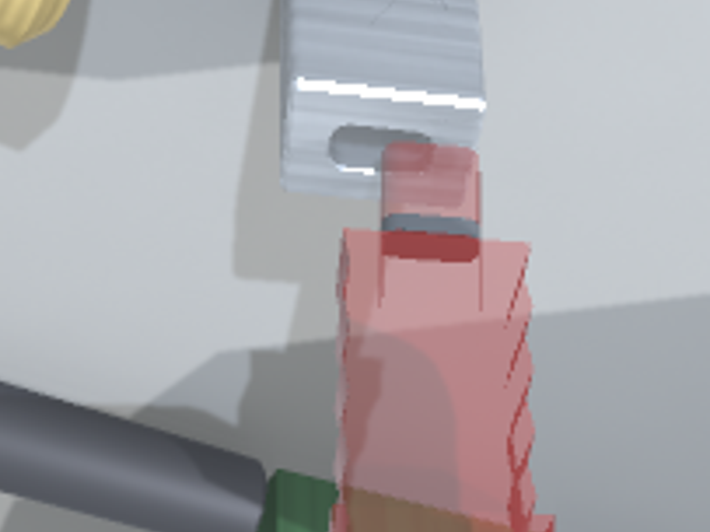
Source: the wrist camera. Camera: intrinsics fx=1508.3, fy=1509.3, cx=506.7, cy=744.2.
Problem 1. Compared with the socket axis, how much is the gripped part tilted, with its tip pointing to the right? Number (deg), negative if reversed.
3
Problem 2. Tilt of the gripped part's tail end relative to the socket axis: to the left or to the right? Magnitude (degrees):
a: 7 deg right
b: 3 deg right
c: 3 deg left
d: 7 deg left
c
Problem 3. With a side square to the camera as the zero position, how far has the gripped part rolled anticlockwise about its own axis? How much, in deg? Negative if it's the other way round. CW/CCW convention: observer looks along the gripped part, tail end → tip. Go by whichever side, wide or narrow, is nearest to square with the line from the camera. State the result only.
-7
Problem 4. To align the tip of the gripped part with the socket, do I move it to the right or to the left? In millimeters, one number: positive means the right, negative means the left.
-3
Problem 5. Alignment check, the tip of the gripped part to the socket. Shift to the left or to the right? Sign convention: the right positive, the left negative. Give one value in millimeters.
-3
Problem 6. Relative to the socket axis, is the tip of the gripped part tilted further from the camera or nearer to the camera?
Nearer
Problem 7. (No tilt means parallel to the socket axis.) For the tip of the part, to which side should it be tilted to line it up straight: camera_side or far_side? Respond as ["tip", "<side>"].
["tip", "far_side"]
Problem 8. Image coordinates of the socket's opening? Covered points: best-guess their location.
(381, 151)
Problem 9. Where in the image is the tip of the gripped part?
(430, 158)
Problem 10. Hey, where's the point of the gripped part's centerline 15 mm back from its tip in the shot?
(431, 353)
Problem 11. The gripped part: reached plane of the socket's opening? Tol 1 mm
Yes
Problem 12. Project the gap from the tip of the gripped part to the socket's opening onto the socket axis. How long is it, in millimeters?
1 mm
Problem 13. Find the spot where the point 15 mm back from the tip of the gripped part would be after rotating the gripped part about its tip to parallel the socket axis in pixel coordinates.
(440, 329)
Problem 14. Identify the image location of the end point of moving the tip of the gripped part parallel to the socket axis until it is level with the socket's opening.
(429, 149)
